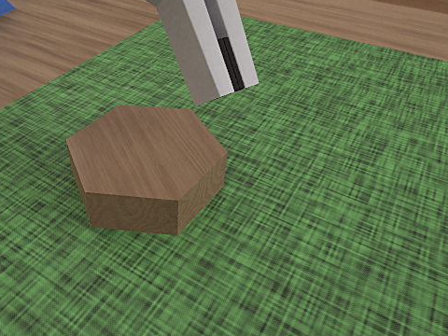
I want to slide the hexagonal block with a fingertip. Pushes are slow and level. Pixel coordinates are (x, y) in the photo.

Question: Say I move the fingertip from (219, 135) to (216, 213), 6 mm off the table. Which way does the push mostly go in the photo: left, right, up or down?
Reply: down

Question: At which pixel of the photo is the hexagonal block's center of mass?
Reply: (145, 163)

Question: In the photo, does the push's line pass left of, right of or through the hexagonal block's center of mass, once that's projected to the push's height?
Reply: Right of it

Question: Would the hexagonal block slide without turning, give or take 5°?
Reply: No.
